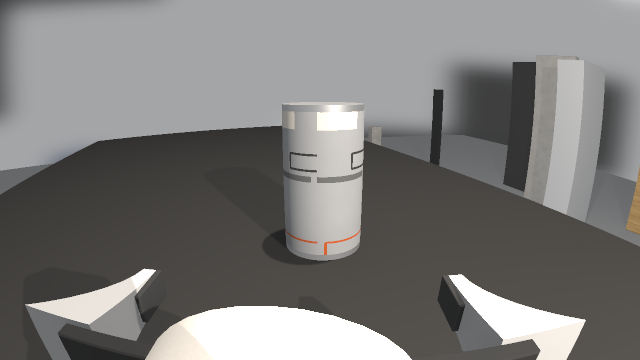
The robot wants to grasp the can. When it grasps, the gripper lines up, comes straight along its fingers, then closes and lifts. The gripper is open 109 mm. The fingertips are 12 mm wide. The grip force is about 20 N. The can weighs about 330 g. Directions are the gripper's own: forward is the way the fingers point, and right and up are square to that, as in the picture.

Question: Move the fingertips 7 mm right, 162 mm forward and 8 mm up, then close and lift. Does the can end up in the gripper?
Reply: Yes

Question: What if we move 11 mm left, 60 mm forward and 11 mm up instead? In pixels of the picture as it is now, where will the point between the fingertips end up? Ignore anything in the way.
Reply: (285, 207)
